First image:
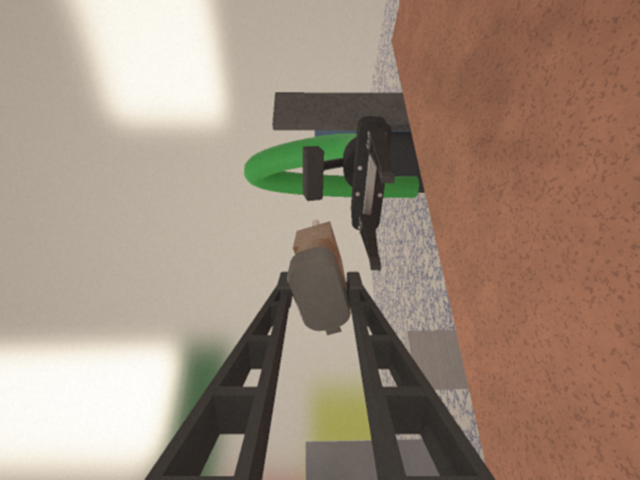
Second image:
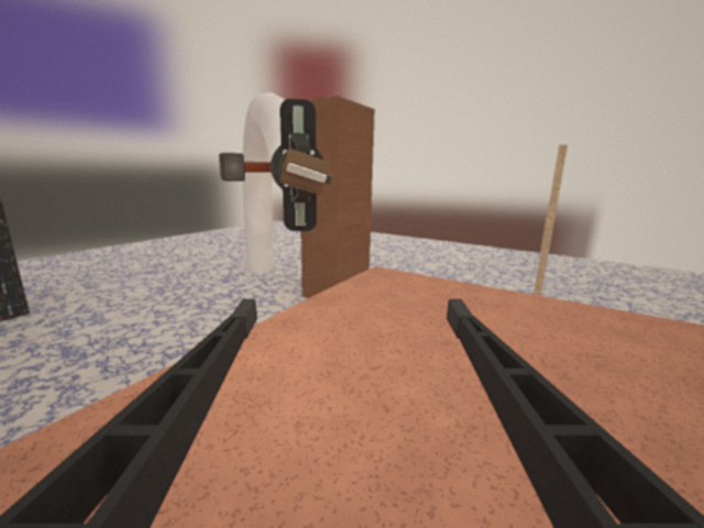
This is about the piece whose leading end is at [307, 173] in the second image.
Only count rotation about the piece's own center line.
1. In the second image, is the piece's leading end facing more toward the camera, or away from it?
toward
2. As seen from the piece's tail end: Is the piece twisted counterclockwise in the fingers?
yes
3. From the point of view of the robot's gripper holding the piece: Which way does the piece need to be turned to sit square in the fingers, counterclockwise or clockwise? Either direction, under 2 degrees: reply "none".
clockwise
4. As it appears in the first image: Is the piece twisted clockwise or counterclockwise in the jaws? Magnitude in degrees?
counterclockwise, 17 degrees
